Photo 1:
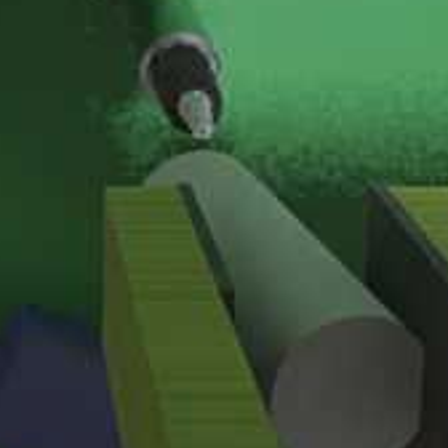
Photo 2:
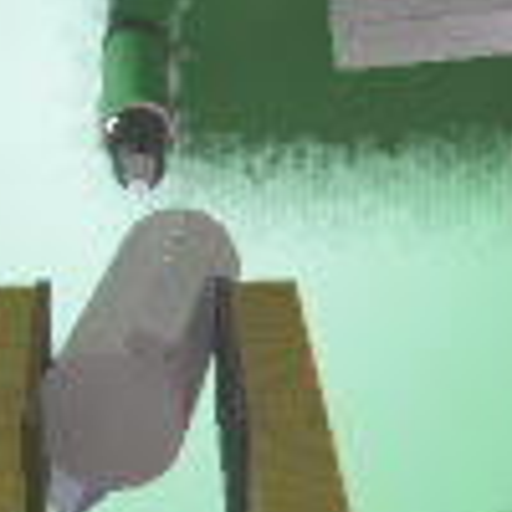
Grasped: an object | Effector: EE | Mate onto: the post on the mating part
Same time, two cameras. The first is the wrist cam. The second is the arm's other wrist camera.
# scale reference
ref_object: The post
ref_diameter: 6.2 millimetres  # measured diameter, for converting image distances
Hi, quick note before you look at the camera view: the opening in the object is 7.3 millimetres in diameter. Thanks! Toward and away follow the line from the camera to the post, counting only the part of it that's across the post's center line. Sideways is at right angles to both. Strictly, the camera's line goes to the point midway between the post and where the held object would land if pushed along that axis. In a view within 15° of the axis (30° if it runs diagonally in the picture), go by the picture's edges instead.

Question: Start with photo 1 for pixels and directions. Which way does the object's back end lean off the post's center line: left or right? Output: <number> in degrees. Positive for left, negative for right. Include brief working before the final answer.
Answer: Leading end at [196, 213]
30 mm back along its center line: [342, 383]
If it were straight, that would be at [254, 386]
The difference has a component of 83.2 px right
At about 16.07 px/mm, that's 83.2 / 16.07 = 5.2 mm
Its back end leans asin(5.2 / 30) = 10° that way, so its leading end points left
Final answer: -10
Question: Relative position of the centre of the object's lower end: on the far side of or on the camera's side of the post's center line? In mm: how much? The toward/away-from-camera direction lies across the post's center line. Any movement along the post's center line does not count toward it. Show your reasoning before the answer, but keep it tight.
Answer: Photo 1: leading end at [196, 213], post at [203, 129]
Photo 2: leading end at [179, 264], post at [139, 188]
Let g be the gap along the axis, d the offset away from photo 1's camera, and s the offset to the right in photo 1
s ≈ -2.9 mm
In photo 1 it looks 6.0 mm out along the axis: 0.33 g + 0.94 d + 0.03 s = 6.0
In photo 2 it looks 6.7 mm out along the axis: 0.31 g - 0.9 d + 0.32 s = 6.7
Solving: g = 21.5 mm, d = -1.1 mm
Final answer: camera's side, 1.1 mm
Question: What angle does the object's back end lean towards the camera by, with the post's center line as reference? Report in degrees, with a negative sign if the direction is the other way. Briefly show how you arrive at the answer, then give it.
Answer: If it were straight, the object would be seen about 22° from end-on
It's seen about 27° from end-on
Its back end leans 27 - 22 = 5° away from the camera, so its leading end points towards the camera
Final answer: -5
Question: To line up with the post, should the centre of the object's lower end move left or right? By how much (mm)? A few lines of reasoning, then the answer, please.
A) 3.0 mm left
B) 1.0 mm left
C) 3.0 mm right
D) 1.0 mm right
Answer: Leading end at [196, 213], post at [203, 129]
Gap along the axis ≈ 21.5 mm
Pushed straight on, it lands at [168, 128]
Its miss has a component of 32.6 px left
Scale that way ≈ 11.05 px/mm
Offset = 32.6 / 11.05 = 3.0 mm
Final answer: C
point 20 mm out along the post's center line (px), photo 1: [234, 207]
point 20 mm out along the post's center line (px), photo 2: [142, 258]
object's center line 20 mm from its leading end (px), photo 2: [138, 356]
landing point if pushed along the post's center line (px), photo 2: [172, 188]
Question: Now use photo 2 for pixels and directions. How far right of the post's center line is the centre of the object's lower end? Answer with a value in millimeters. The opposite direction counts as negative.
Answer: 3.2
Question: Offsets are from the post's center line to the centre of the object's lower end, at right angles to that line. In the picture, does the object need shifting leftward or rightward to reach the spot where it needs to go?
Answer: It needs shifting leftward.
